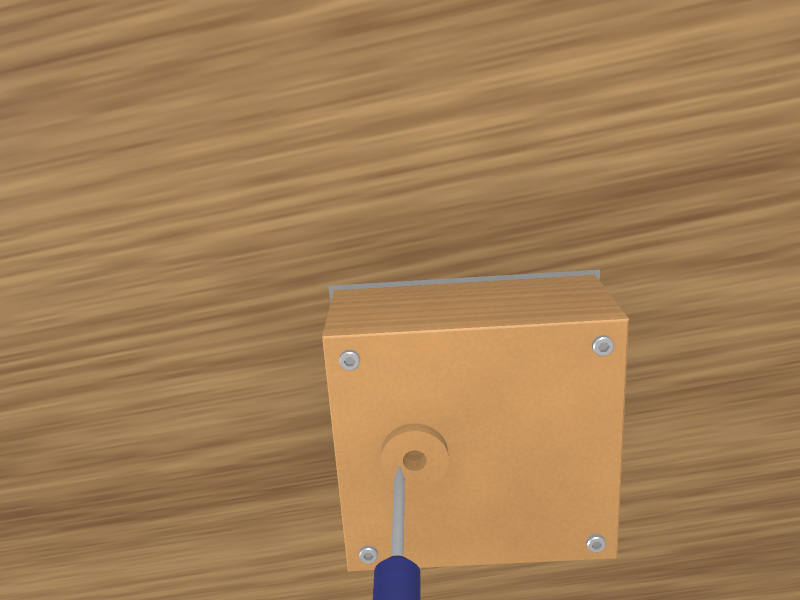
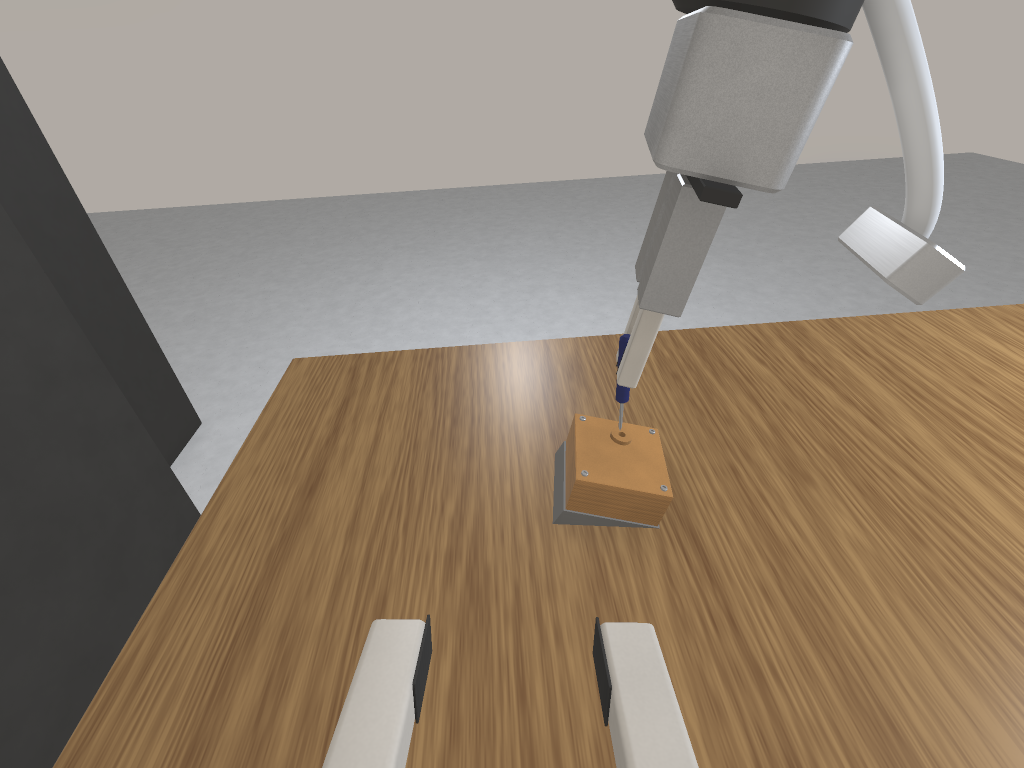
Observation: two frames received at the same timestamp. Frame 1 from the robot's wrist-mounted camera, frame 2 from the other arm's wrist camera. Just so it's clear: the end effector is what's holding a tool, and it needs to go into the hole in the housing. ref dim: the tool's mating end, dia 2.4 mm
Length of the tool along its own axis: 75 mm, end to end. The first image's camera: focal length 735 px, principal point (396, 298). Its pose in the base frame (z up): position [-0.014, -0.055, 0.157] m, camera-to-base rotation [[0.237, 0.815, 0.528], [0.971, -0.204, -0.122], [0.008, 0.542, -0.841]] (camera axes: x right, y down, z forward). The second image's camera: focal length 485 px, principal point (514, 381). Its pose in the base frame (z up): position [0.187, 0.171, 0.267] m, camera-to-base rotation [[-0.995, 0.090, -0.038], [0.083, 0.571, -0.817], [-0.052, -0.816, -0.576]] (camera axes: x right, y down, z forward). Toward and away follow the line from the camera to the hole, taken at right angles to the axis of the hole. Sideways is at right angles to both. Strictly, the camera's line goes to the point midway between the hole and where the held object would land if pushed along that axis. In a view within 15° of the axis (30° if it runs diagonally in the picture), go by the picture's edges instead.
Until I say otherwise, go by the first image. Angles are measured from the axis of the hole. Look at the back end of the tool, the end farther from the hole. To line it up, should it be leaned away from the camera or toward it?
Toward it
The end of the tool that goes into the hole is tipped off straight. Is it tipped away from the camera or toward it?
toward
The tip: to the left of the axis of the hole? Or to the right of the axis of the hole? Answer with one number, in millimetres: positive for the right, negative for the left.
-3.4
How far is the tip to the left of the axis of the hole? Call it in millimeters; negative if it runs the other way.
3.4
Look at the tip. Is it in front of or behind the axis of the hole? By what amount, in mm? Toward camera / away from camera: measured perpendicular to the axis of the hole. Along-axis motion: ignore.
behind, 1.4 mm
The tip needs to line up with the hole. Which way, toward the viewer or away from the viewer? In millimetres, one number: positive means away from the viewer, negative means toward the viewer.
-1.4
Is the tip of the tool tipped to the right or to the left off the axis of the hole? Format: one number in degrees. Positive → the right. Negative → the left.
1.0
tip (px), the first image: (399, 466)
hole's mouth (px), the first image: (414, 460)
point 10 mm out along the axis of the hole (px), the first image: (415, 487)
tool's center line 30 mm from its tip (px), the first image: (396, 585)
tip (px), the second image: (619, 430)
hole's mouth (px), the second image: (621, 434)
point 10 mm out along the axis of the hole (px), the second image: (626, 423)
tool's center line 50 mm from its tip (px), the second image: (624, 370)
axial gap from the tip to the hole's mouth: 0.2 mm
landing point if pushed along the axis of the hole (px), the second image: (619, 430)
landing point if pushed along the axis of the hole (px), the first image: (399, 466)
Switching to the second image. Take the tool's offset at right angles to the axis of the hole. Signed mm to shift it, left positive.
-2.2 mm
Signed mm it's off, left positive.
2.2 mm
